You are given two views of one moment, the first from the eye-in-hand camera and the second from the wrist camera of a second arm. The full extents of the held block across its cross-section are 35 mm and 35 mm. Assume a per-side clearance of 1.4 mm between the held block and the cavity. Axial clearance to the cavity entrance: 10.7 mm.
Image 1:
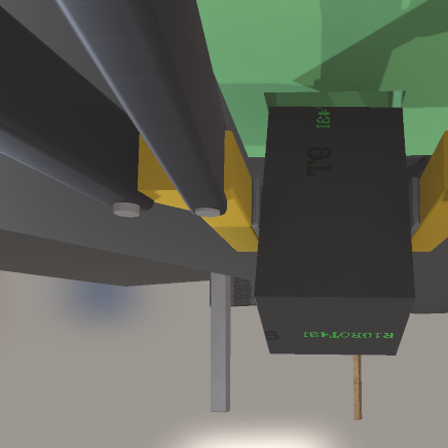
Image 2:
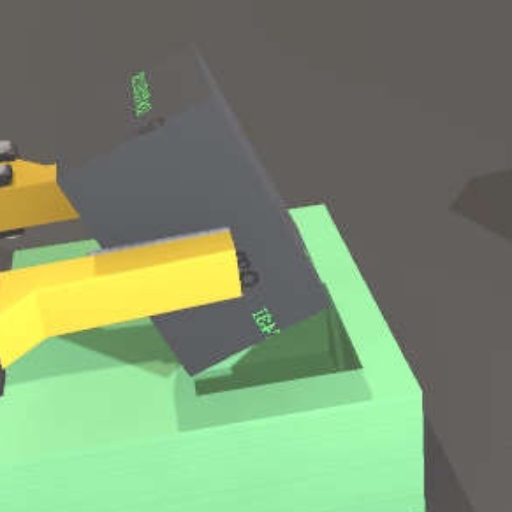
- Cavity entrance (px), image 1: (333, 122)
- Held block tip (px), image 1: (334, 152)
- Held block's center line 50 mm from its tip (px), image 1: (333, 306)
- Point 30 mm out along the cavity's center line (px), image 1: (335, 220)
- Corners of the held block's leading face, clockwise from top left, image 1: (269, 105), (402, 106), (388, 191), (279, 190)
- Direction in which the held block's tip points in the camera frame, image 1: [0.01, -0.90, 0.43]
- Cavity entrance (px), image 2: (265, 334)
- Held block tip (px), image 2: (247, 298)
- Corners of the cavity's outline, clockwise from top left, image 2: (180, 304), (324, 281), (363, 368), (196, 395)
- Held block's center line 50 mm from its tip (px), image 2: (144, 130)
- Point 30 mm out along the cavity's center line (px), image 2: (254, 224)
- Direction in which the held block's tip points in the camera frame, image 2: [0.46, 0.78, 0.42]
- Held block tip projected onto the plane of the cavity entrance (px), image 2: (251, 336)
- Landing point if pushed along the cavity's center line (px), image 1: (334, 117)
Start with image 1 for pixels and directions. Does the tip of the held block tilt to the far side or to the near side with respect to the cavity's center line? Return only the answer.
Far side
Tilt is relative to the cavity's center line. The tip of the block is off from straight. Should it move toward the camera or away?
toward
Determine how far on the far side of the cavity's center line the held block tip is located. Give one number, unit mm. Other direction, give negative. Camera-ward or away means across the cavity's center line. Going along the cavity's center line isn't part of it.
-3.4
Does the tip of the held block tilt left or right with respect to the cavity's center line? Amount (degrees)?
Right, 1 degree
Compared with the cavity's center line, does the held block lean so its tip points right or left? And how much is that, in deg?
Right, 1 degree
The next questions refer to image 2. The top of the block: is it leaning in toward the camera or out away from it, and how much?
In toward the camera, 4 degrees
